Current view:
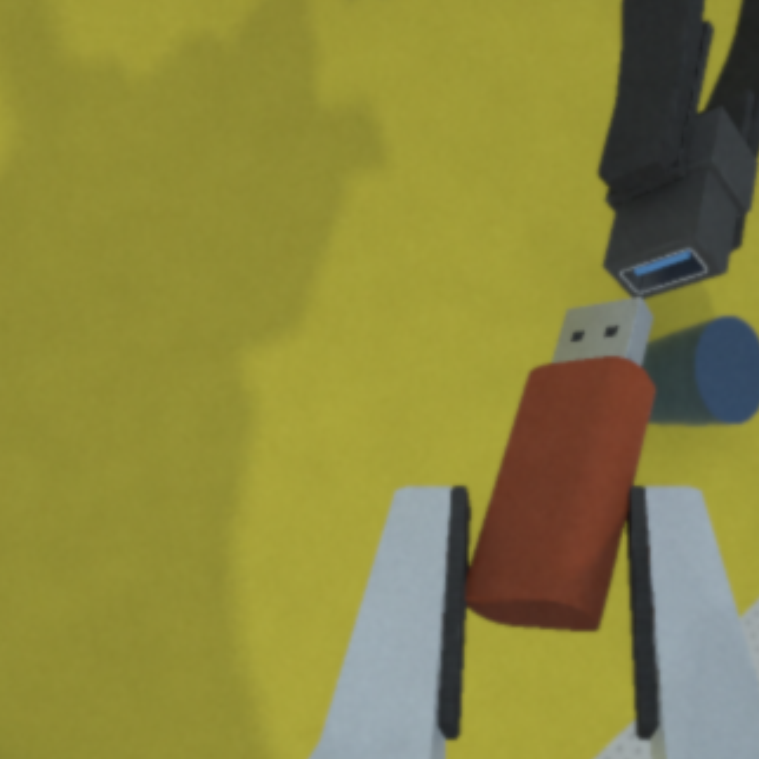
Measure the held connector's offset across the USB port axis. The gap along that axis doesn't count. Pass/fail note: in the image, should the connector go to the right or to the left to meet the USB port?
To the right
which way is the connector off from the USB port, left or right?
left
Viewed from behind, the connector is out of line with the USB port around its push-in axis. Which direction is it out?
Clockwise
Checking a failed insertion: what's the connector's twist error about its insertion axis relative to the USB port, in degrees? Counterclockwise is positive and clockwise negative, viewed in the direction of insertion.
-9.7°
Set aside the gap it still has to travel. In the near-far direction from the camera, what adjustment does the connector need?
Move it farther from the camera.
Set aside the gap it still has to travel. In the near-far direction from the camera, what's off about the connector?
It's too near the camera.
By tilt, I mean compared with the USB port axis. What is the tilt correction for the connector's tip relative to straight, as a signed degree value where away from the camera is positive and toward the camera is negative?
-2.2°
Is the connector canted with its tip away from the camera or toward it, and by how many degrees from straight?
Tip away from the camera, 2.2°
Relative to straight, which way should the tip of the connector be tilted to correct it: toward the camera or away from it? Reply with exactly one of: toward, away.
toward
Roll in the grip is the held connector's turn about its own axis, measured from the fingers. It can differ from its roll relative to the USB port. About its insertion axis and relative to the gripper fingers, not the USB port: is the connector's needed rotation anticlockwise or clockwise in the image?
clockwise
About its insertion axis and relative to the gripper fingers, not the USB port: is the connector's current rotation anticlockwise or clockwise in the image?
anticlockwise
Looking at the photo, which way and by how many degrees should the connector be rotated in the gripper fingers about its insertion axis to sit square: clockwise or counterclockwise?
clockwise, 29.1°
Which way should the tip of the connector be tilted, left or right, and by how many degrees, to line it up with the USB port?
Left, 1.8 degrees
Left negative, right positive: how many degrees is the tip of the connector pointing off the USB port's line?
1.8°
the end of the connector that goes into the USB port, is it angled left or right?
right
